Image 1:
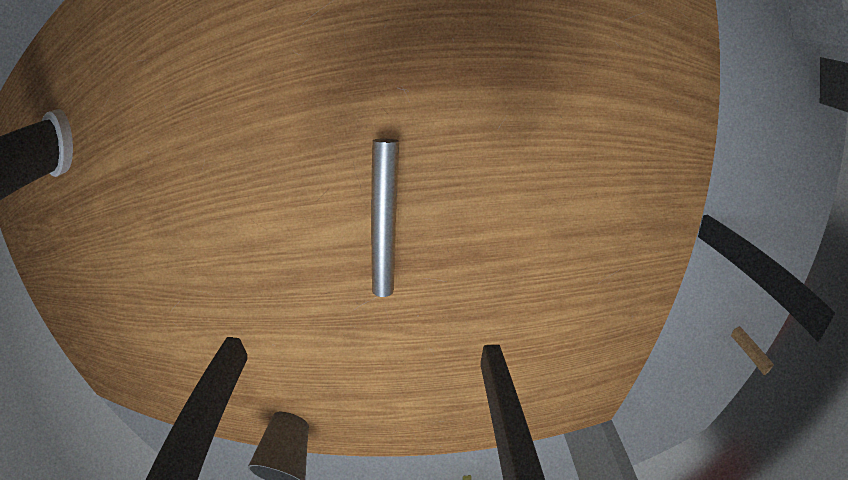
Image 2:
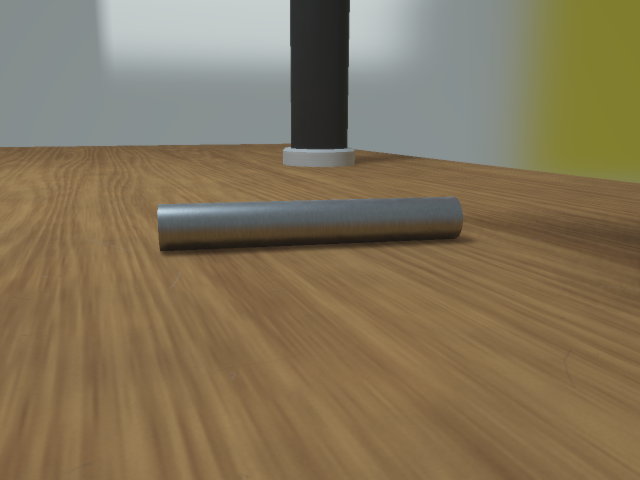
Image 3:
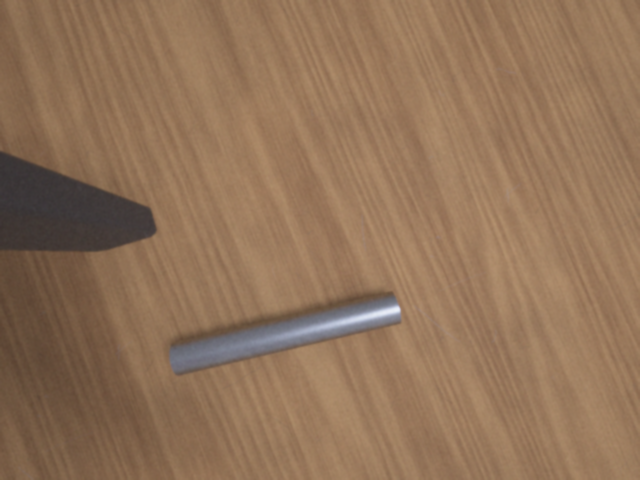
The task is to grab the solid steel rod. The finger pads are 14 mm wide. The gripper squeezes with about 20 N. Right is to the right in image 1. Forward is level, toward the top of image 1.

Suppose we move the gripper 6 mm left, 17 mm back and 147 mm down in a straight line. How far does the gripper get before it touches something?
All the way
